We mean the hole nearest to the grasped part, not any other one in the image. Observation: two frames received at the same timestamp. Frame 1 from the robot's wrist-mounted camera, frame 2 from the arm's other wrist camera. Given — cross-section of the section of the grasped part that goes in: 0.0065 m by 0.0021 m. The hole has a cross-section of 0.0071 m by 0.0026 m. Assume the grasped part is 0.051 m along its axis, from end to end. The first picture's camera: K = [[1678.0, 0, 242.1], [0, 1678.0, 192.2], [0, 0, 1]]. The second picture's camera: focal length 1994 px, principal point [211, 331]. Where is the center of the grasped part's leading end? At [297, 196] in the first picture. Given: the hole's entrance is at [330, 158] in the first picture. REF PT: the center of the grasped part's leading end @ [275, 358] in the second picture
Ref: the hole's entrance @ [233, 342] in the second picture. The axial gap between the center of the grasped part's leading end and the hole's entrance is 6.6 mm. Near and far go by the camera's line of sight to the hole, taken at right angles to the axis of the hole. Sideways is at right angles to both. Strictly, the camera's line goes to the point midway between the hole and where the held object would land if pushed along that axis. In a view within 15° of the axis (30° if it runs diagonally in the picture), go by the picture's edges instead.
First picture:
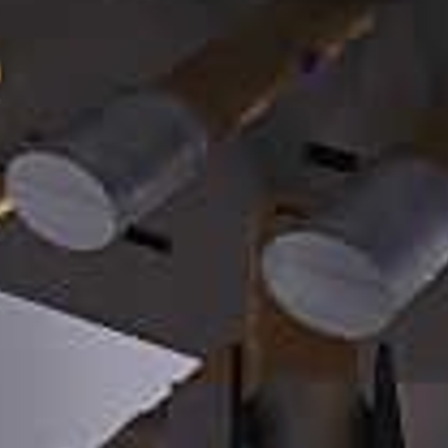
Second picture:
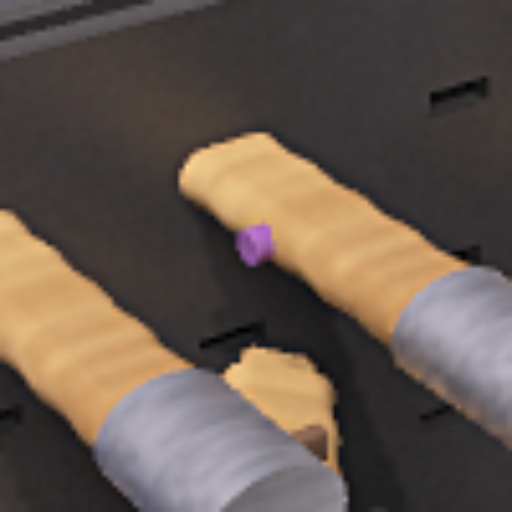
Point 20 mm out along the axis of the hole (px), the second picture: [360, 444]
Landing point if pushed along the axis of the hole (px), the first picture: [328, 170]
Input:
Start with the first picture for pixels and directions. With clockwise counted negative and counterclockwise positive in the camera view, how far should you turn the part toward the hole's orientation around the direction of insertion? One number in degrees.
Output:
+15°
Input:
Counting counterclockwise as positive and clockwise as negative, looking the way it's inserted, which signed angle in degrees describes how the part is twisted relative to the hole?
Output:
-15°
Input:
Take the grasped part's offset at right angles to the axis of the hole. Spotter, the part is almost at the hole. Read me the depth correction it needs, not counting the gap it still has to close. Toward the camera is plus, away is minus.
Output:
+1 mm
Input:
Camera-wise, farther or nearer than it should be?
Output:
Farther
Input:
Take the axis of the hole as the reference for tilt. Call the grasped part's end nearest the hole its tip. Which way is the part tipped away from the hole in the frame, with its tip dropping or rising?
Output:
rising
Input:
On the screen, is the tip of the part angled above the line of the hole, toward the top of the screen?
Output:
Yes
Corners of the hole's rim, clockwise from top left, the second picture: [200, 341], [265, 318], [266, 342], [201, 365]
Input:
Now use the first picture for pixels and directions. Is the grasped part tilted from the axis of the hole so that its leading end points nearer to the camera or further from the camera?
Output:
Further
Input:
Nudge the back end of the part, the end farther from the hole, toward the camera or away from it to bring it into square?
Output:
Away from it
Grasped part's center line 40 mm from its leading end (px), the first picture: [310, 439]
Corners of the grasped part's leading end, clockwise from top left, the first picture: [276, 186], [320, 195], [317, 207], [273, 198]
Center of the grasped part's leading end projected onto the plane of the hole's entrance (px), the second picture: [235, 327]
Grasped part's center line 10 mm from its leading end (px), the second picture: [278, 420]
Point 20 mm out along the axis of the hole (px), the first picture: [230, 243]
